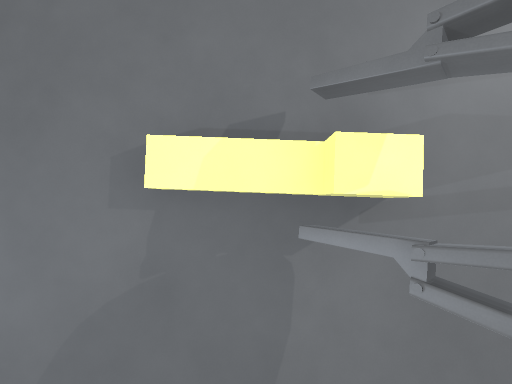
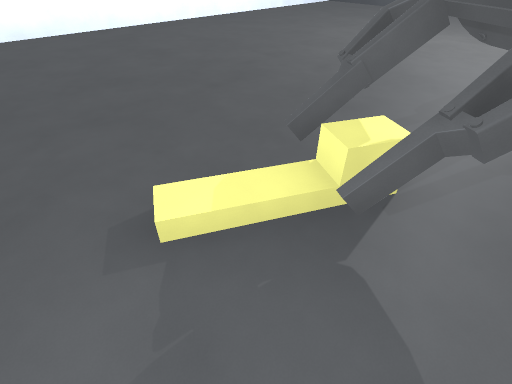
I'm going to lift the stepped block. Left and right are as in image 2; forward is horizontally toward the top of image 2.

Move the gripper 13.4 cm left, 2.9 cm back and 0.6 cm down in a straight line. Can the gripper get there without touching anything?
Yes.
